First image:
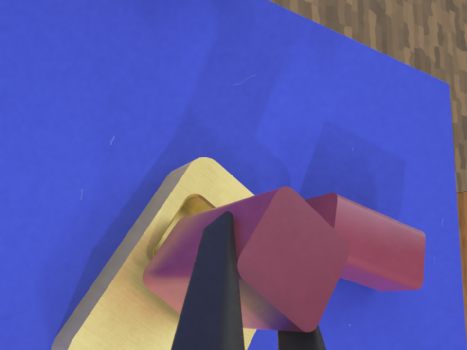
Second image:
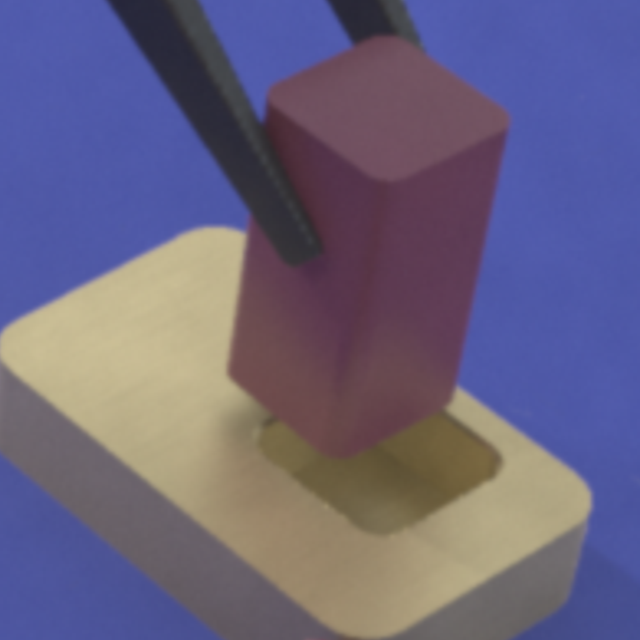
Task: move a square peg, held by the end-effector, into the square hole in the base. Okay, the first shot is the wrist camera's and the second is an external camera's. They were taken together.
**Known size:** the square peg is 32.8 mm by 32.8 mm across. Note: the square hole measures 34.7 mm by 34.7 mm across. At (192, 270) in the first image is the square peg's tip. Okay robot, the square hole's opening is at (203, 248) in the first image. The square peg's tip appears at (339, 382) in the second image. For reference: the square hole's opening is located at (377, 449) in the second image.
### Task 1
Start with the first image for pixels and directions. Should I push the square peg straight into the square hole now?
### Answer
No. Move the square peg 8 mm toward the top of the picture and 10 mm to the far side. Then guide it straight in.
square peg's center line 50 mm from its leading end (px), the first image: (266, 261)
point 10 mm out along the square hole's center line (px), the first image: (215, 245)
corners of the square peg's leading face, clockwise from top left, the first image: (183, 212), (240, 262), (200, 330), (137, 280)
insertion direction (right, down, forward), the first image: [-0.54, 0.21, 0.82]
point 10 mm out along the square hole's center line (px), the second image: (385, 409)
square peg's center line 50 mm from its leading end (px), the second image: (376, 174)
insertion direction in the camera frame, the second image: [0.01, 0.76, 0.65]
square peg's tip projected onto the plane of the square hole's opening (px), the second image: (334, 408)
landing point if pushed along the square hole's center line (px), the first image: (184, 271)
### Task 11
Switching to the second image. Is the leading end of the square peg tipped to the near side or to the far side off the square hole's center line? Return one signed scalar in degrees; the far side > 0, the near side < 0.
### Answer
0
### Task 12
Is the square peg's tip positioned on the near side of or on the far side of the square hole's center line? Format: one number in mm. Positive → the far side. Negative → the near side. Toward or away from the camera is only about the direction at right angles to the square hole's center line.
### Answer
+9
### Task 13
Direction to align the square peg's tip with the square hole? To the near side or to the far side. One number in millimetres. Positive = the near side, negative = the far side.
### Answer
+9
